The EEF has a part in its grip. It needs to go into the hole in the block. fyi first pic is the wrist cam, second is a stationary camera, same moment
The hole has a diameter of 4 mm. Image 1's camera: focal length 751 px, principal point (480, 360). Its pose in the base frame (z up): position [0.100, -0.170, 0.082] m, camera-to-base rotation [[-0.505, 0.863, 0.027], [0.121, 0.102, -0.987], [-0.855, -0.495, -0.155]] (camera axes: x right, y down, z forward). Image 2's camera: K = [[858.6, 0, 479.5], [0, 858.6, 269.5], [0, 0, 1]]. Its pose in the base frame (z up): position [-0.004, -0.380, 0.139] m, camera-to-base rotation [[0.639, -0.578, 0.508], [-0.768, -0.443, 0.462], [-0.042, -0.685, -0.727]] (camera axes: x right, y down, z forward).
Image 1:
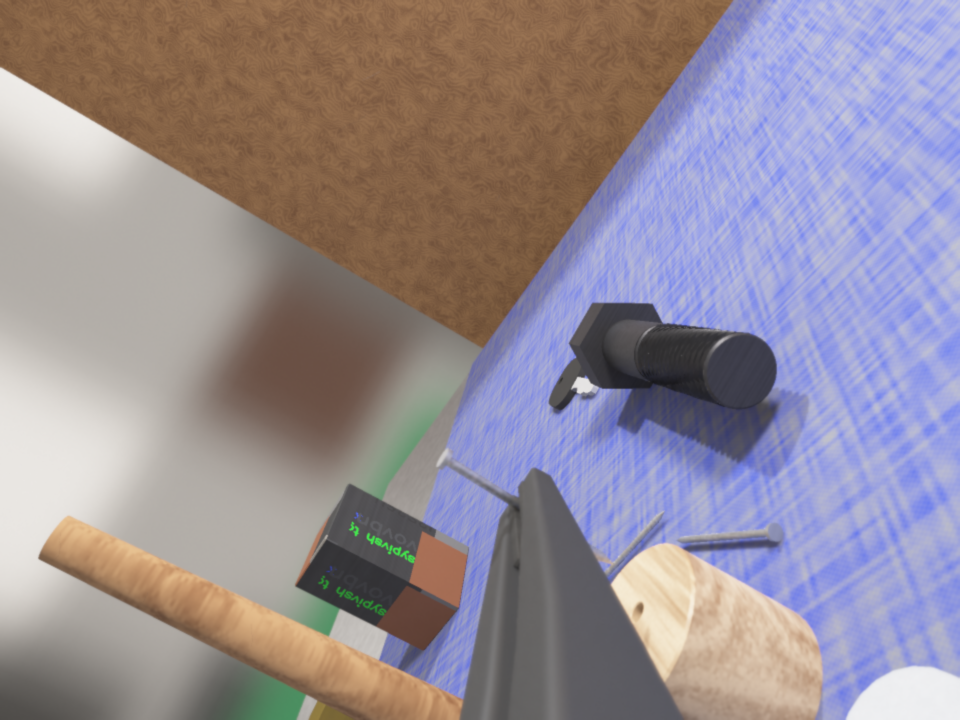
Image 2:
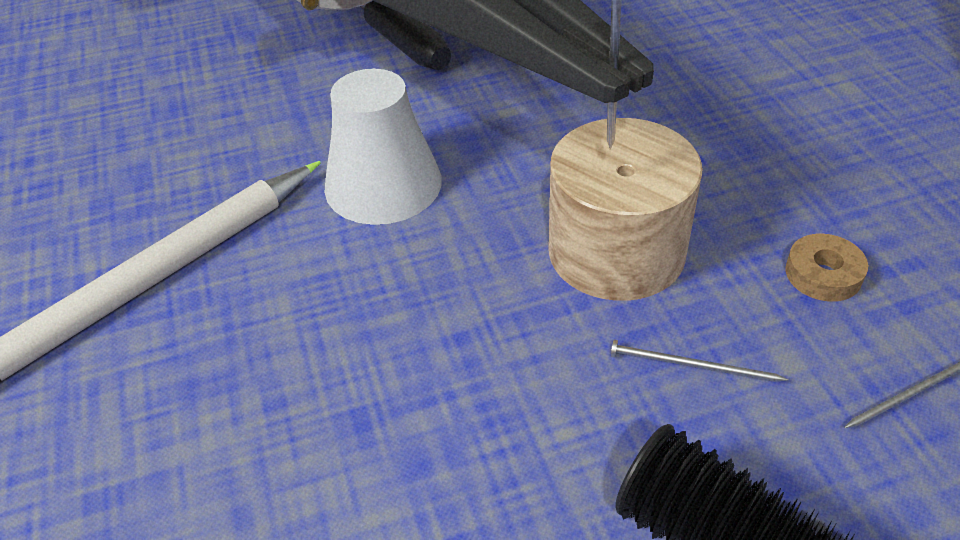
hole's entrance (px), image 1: (636, 612)
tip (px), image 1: (613, 564)
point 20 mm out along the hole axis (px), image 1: (549, 565)
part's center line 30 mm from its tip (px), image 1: (482, 482)
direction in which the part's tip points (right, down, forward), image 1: [0.82, 0.54, 0.16]
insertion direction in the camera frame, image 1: [0.85, 0.50, 0.16]
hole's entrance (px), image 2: (626, 170)
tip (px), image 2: (610, 149)
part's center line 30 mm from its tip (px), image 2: (615, 30)
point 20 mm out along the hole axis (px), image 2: (633, 98)
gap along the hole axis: 9.7 mm
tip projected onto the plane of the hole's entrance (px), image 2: (607, 182)
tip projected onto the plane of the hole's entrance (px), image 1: (655, 587)
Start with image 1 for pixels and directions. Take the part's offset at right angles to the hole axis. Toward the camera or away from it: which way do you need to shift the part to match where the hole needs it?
Away
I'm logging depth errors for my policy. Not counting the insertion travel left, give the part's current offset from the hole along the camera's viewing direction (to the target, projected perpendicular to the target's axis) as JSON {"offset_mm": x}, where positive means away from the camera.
{"offset_mm": -2.2}
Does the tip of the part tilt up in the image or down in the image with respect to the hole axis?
down
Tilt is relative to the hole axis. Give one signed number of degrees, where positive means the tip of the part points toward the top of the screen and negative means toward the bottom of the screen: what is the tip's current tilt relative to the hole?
-3.0
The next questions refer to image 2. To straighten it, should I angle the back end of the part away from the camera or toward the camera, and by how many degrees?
Away from the camera, 2.6 degrees
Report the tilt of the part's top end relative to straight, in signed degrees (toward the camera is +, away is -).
+2.6°
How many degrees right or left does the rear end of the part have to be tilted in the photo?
1.9° right.
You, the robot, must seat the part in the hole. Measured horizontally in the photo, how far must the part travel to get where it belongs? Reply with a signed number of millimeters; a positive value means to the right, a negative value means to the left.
+3.9 mm
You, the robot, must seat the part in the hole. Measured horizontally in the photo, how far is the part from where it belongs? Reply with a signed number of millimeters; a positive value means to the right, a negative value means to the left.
-3.9 mm
